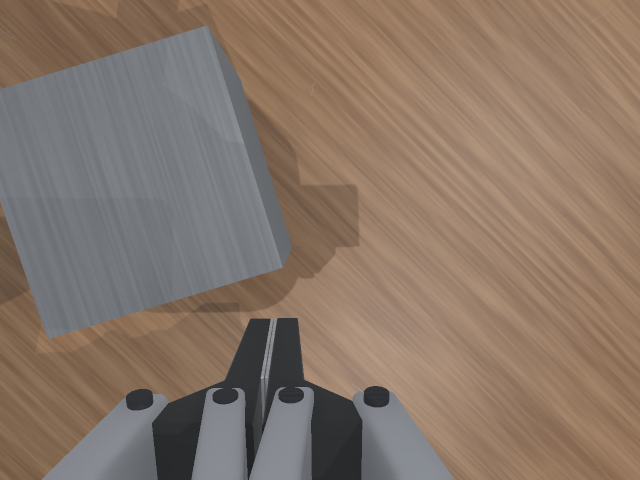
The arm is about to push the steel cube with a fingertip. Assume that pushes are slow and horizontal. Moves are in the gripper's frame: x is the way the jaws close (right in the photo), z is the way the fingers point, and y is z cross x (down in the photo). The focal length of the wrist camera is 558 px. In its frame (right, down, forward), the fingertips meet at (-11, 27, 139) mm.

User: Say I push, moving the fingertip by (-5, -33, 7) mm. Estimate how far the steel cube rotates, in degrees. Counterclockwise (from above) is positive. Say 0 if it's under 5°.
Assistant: 24

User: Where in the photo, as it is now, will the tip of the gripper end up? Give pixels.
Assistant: (254, 211)
